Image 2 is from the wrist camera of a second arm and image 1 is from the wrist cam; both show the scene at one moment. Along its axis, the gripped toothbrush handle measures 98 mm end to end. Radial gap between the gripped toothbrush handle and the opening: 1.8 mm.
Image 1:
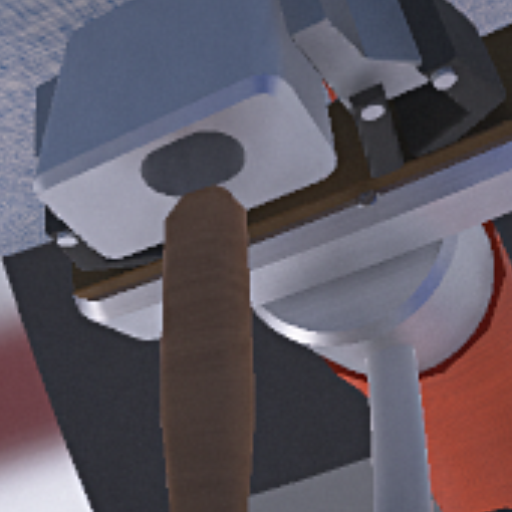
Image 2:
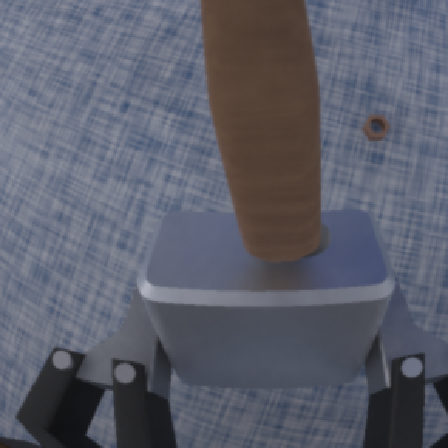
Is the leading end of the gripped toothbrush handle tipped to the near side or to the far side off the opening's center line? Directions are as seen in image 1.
near side

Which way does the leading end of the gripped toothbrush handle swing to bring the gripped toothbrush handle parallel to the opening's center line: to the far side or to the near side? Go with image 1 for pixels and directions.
far side

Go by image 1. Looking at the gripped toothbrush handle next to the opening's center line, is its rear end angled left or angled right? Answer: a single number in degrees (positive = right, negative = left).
1

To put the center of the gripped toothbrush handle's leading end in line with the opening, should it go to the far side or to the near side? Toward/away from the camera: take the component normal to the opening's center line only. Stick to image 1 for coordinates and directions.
near side

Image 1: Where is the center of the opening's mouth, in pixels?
[192, 165]

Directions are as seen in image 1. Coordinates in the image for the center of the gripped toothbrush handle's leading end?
[204, 196]

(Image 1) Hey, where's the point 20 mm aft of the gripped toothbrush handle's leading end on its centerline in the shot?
[206, 311]

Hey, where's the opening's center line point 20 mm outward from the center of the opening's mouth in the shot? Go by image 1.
[190, 265]

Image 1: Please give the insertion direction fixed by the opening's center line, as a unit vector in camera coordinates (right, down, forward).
[-0.01, -0.68, 0.74]

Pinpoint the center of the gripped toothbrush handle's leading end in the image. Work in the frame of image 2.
[283, 250]

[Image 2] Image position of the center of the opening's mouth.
[287, 236]

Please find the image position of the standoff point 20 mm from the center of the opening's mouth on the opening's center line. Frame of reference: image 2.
[289, 155]

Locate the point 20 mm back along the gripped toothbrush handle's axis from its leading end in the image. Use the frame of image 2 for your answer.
[274, 180]

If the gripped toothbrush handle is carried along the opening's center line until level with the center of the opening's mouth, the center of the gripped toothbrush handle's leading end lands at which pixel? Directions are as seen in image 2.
[283, 257]

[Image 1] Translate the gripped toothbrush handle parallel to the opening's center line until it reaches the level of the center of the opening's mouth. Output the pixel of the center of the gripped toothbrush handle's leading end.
[204, 187]
